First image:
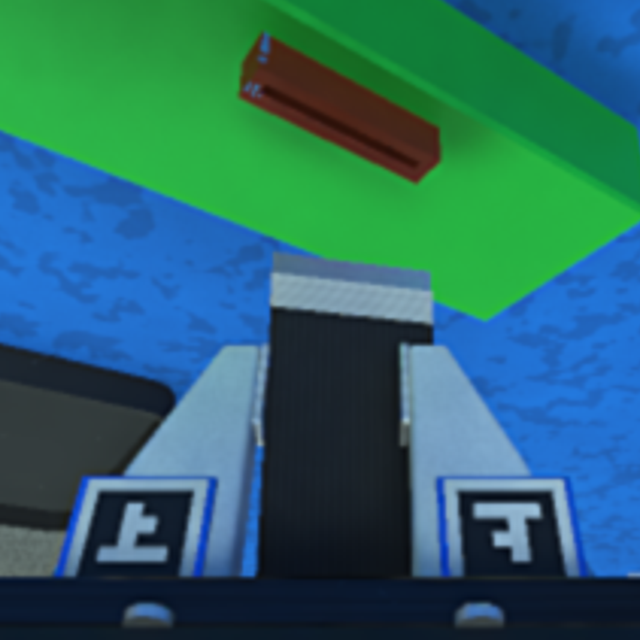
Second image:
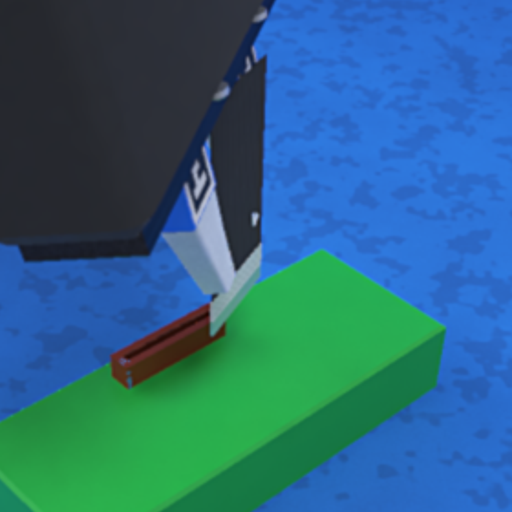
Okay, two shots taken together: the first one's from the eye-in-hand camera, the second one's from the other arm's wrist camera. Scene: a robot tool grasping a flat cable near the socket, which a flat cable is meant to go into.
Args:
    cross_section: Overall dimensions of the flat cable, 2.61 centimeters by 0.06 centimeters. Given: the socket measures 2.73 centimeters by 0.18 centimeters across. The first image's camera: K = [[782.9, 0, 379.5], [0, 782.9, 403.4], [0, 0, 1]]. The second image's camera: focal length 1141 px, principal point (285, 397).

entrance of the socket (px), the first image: (344, 131)
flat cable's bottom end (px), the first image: (353, 262)
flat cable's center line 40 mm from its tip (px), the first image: (352, 496)
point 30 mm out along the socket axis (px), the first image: (342, 300)
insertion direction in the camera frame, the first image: [-0.01, -0.90, 0.43]
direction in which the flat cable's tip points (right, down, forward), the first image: [-0.01, -0.90, 0.43]
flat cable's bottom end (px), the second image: (236, 304)
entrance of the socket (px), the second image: (169, 334)
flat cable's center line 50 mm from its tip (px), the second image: (239, 118)
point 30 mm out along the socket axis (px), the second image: (165, 234)
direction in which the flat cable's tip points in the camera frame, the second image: [-0.04, 0.74, 0.67]
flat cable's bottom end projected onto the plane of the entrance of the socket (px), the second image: (235, 342)
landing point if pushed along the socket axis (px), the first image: (353, 204)
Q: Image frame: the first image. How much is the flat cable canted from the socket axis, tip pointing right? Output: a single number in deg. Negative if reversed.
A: 0
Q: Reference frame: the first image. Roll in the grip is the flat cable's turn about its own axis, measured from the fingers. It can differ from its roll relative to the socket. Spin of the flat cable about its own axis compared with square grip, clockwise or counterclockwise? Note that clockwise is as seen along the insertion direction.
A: clockwise
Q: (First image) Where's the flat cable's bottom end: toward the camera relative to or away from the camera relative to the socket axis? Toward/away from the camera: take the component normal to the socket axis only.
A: away
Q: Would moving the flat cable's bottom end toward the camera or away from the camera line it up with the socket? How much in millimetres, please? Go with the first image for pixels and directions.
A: toward, 16.8 mm
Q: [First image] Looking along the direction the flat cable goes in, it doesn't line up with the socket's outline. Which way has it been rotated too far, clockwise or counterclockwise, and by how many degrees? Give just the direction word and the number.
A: counterclockwise 22
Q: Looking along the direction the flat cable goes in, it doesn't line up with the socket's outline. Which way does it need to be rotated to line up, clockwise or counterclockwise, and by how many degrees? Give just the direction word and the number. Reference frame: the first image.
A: clockwise 22
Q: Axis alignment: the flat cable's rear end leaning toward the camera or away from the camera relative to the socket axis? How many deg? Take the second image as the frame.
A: 0°
